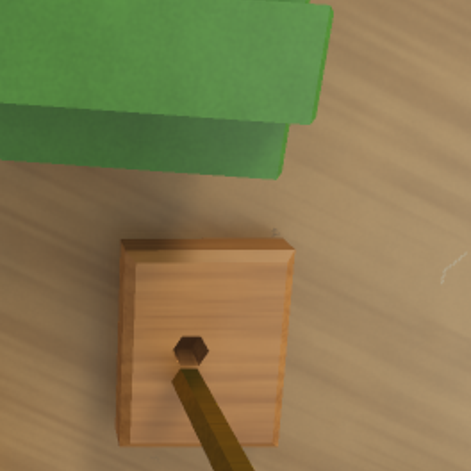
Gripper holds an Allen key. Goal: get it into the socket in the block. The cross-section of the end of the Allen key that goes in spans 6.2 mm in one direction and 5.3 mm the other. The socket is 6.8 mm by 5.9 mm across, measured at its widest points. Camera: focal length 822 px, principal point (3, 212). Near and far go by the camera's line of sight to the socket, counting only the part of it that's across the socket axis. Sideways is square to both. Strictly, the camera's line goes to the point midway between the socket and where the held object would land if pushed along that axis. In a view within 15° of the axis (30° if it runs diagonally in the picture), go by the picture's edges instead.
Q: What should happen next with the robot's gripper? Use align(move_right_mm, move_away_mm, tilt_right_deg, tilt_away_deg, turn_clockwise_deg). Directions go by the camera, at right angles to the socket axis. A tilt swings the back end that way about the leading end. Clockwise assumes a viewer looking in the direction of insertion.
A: align(2.7, -5.1, -2, -1, 0)
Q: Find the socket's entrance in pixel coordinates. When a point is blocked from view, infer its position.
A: (190, 351)
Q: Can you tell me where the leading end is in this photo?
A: (187, 380)
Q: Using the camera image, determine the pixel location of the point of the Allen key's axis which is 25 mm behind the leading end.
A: (226, 455)
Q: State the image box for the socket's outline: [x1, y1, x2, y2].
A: [172, 336, 208, 365]
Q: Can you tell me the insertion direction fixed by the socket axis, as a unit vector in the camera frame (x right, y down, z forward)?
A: [0.02, -0.26, 0.96]
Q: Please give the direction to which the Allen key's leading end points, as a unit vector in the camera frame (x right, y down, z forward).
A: [-0.02, -0.26, 0.96]
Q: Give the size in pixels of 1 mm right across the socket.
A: 5.6
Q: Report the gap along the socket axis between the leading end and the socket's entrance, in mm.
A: 0 mm
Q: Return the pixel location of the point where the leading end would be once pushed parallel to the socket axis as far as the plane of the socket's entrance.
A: (187, 379)
